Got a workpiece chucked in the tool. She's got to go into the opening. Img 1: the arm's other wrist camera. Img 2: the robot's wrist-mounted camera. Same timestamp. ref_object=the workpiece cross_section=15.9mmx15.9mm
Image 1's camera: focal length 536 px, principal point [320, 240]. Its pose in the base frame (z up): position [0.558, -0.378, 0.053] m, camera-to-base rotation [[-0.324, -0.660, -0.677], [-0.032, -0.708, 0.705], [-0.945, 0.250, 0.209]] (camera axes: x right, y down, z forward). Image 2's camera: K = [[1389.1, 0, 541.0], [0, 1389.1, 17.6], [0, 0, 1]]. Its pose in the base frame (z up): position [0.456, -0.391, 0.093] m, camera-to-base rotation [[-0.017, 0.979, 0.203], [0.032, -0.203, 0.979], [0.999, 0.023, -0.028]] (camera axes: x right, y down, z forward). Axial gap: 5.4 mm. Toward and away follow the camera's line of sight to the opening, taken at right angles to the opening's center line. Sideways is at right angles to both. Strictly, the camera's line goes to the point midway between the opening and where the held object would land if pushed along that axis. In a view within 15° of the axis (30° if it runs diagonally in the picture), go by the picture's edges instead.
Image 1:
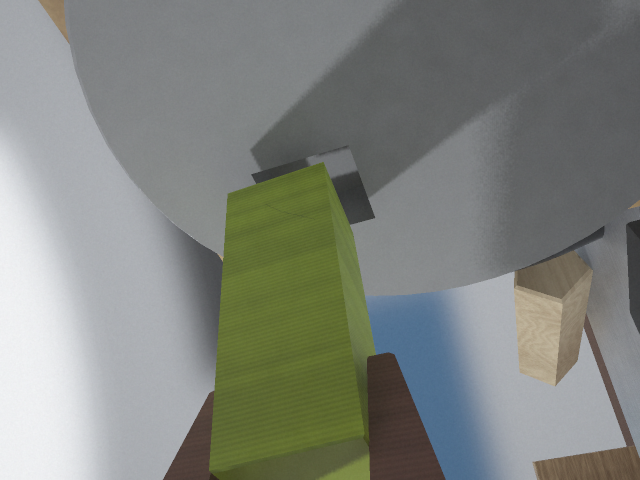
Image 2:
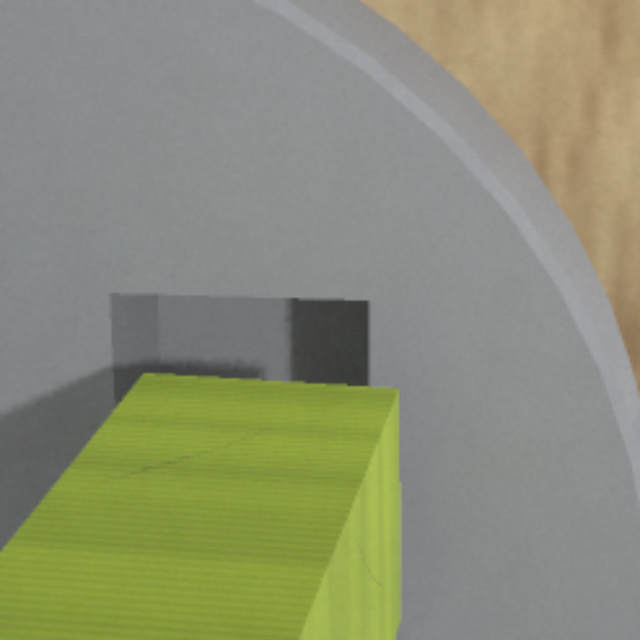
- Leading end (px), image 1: [293, 213]
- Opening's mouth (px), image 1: [315, 197]
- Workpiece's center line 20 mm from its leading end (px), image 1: [299, 307]
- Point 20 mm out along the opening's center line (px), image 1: [319, 285]
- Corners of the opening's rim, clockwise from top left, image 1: [250, 174], [348, 145], [375, 218], [288, 241]
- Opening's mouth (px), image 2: [242, 417]
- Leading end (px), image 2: [274, 496]
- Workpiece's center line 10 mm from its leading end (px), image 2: [224, 594]
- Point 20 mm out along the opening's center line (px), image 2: [148, 603]
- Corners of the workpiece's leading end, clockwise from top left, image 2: [145, 371], [400, 386], [400, 618], [155, 600]
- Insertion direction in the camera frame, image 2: [0.03, -0.20, 0.98]
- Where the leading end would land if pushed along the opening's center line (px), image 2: [292, 452]
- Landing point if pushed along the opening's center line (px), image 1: [293, 192]
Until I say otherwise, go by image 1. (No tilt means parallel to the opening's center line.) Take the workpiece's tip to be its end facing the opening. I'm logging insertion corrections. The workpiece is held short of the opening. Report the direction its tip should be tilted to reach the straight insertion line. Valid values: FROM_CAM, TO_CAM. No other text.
TO_CAM
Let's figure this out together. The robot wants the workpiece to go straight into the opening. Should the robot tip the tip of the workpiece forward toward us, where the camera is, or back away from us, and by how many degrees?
Forward toward us, 2 degrees.
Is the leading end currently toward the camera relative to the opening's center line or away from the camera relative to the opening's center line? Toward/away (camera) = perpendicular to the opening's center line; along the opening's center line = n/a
Toward
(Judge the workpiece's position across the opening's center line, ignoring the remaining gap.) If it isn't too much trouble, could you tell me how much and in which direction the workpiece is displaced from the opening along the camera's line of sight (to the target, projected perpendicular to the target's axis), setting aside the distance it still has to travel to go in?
1.2 mm toward the camera
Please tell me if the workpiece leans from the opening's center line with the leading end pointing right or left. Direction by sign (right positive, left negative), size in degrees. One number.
-3
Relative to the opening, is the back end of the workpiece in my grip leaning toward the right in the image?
Yes
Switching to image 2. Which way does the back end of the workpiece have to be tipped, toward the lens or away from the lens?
Toward the lens
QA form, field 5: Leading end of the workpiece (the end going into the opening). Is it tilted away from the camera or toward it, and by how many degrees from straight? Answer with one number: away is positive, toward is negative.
-2°
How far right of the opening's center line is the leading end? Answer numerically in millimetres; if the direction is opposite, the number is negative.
4.0
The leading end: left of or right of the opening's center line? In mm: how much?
4.0 mm right
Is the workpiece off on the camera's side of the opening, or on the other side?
the other side
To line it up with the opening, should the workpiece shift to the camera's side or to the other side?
the camera's side
